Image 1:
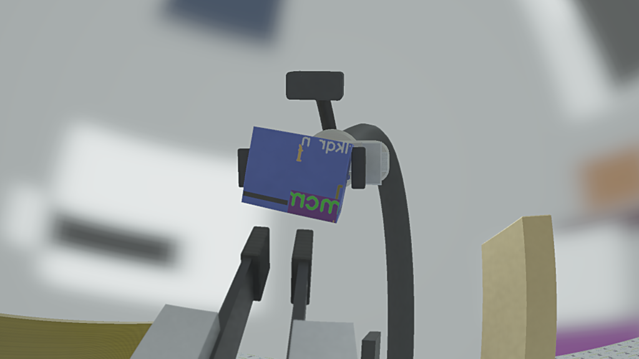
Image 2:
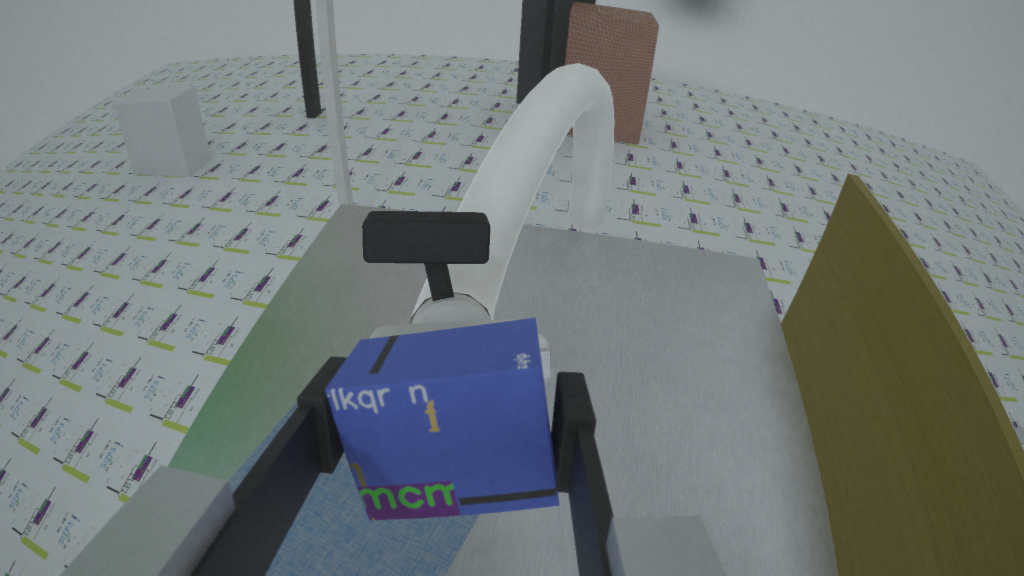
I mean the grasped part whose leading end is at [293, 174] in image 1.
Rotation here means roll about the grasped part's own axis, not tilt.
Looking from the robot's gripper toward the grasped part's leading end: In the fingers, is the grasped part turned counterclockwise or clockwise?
counterclockwise
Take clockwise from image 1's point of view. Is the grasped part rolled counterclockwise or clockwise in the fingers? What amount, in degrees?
11° clockwise
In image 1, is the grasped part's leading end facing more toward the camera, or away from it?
toward
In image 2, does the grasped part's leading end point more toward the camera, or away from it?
away
